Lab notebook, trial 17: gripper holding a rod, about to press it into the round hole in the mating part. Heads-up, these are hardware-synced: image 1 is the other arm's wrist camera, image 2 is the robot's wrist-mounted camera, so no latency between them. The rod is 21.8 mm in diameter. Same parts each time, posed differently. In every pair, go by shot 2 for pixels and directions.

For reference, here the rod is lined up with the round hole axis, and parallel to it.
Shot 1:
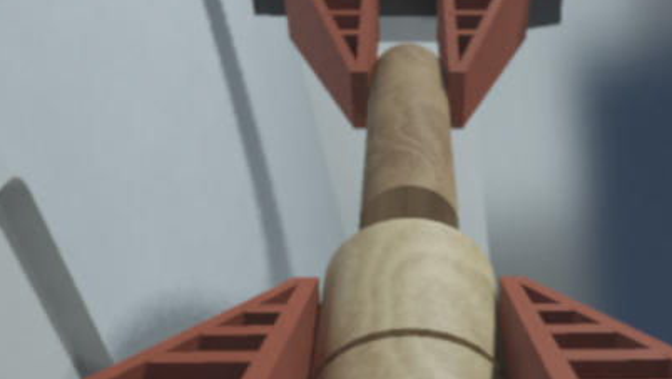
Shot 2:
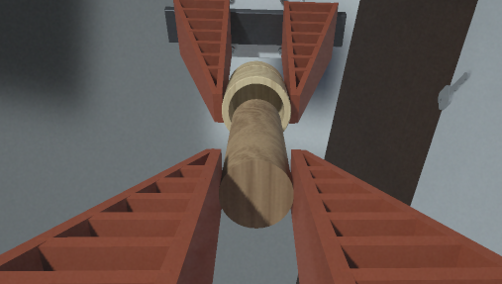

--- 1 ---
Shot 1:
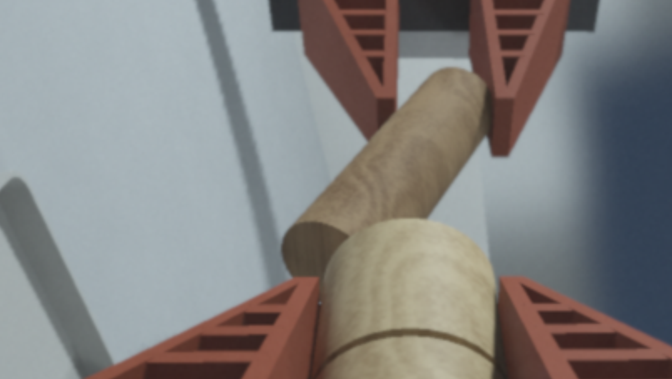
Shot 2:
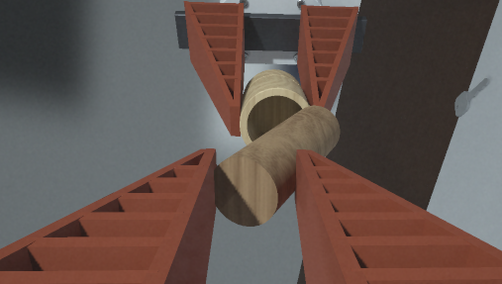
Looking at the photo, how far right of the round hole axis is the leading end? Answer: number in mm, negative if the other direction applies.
15.8
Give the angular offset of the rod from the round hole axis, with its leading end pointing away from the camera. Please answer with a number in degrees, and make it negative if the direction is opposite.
9

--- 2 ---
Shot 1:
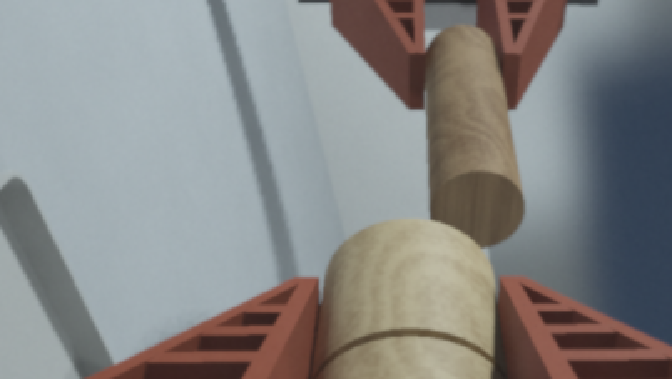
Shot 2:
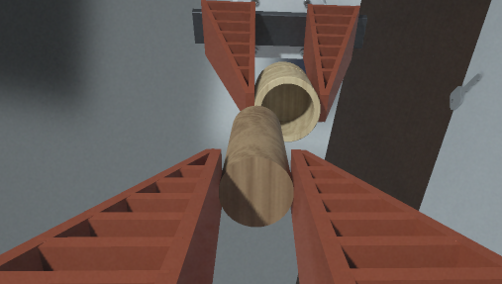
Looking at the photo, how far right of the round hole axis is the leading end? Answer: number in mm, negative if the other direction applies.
-15.6
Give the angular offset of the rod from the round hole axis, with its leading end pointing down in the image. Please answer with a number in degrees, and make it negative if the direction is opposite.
3
